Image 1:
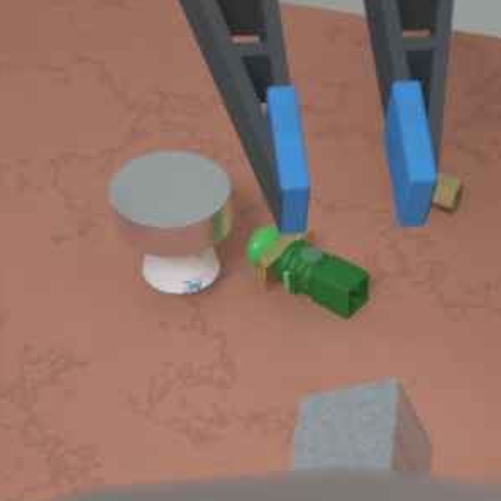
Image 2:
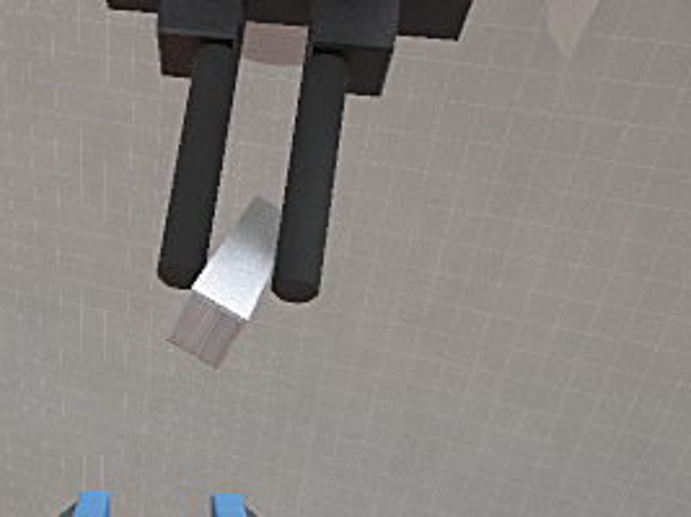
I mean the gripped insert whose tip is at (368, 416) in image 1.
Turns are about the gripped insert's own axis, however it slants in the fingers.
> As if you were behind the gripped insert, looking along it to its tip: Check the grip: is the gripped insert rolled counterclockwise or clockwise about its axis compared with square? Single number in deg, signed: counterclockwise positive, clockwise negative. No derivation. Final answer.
+22
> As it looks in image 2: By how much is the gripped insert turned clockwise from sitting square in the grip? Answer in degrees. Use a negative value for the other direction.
+22
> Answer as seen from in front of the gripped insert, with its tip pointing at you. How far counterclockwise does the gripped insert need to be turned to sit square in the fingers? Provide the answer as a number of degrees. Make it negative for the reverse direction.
+22
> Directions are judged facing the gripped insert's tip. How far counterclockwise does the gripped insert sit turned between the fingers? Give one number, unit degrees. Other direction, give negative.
-22
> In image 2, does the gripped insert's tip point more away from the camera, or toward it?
Toward
